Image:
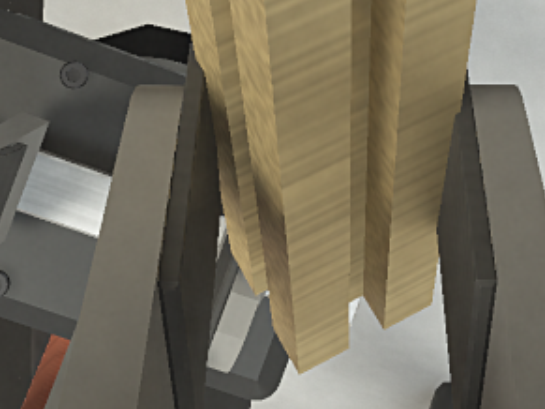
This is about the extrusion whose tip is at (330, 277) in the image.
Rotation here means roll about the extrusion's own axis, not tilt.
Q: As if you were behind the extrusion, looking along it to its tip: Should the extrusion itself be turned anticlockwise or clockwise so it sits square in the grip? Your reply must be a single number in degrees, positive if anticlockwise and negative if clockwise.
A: -28

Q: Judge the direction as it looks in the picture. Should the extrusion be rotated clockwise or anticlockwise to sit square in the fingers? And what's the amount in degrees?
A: clockwise, 28°

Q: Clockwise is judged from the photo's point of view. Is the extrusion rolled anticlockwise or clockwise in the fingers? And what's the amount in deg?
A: anticlockwise, 28°

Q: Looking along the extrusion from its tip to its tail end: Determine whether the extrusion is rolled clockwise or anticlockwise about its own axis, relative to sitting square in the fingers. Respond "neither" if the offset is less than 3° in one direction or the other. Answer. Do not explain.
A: clockwise

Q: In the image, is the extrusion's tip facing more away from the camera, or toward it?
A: away
